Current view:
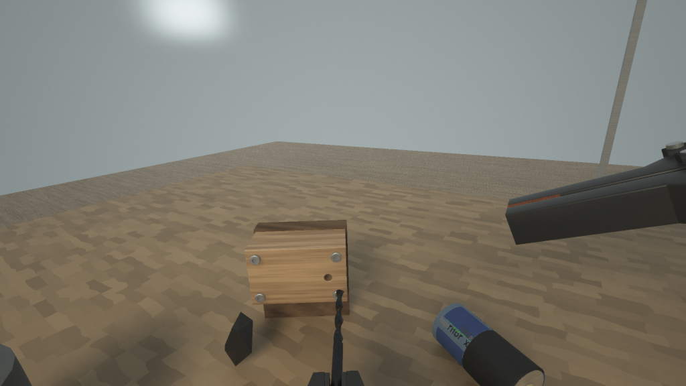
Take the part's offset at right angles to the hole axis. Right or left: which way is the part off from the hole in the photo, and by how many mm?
Right, 6.8 mm

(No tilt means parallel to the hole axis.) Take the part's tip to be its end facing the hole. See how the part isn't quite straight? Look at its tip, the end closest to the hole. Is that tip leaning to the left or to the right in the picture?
Right

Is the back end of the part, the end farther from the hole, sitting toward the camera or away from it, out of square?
Away from it

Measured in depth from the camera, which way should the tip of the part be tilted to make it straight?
Away from the camera

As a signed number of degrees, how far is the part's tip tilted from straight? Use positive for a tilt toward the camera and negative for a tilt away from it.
+1.6°
